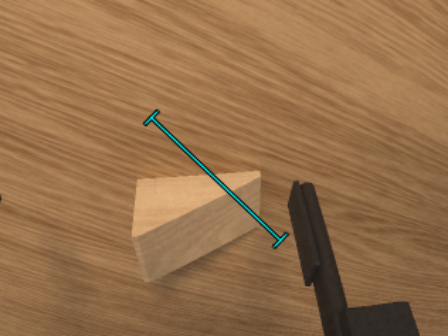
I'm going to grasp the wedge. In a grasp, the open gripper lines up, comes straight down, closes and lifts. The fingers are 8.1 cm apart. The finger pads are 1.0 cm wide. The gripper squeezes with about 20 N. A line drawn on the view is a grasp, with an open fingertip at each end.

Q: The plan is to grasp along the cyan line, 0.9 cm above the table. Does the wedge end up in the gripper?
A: No.
